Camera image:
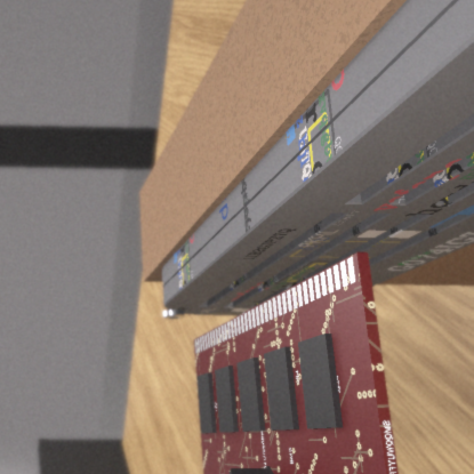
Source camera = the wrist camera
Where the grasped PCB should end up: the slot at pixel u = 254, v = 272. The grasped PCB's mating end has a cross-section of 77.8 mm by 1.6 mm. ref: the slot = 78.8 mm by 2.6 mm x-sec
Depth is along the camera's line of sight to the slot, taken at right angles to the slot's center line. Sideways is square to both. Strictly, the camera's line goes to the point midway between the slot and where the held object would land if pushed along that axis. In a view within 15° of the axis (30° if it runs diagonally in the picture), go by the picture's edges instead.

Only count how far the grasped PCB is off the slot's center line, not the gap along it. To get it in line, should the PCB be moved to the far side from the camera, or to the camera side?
To the far side from the camera, 26 mm.
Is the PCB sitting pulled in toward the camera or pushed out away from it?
Pulled in toward the camera, 26 mm.
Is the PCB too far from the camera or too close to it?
Too close to the camera, by 26 mm.
